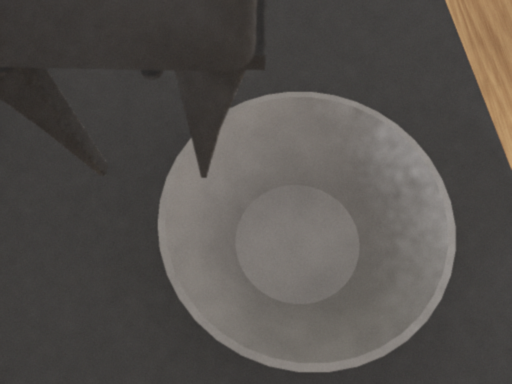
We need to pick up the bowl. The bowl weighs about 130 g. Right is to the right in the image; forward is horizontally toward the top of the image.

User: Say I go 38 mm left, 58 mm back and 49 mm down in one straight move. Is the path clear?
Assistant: Yes
